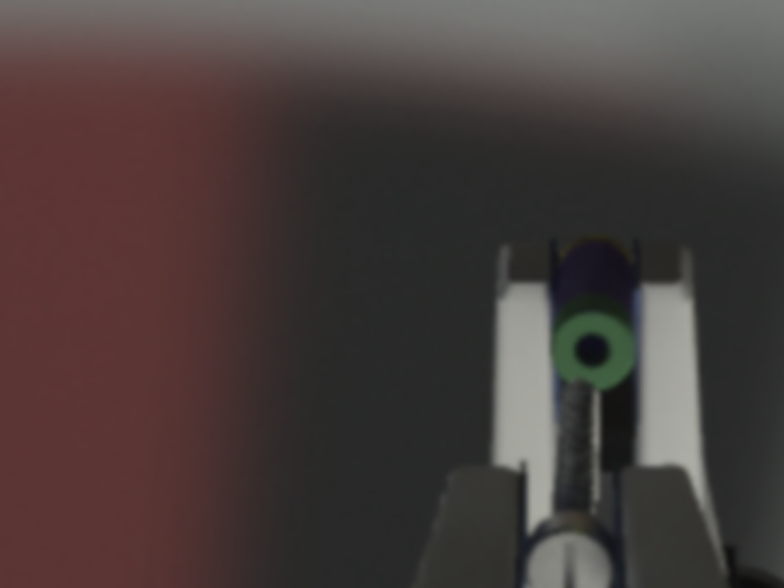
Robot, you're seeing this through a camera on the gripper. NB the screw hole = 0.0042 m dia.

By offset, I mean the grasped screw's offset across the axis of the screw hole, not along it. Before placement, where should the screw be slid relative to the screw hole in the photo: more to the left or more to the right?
It should be slid more to the right.
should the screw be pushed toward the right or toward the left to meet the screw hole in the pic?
toward the right
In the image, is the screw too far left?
Yes
